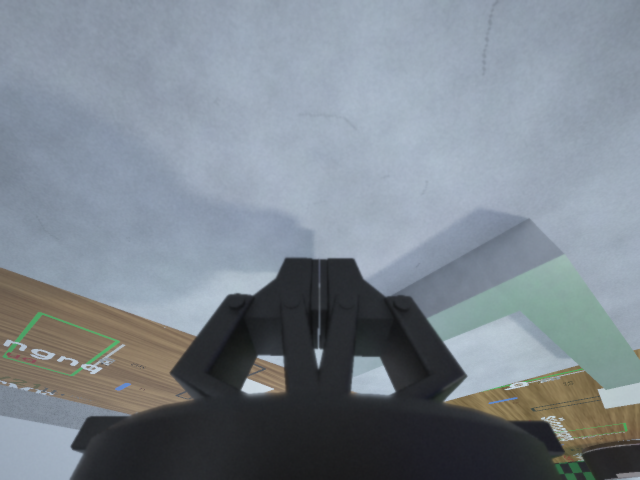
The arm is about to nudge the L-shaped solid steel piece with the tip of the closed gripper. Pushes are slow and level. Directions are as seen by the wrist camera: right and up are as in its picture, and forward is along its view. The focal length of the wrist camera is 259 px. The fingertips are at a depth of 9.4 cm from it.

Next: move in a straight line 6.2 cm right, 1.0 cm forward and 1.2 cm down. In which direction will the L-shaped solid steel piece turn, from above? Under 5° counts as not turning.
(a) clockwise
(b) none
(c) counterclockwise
b

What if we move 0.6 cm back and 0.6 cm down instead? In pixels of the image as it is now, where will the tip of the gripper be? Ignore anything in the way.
(319, 300)

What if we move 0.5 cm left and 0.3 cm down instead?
(306, 288)

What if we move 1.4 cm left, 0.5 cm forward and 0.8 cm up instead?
(283, 258)

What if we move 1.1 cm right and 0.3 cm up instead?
(350, 270)
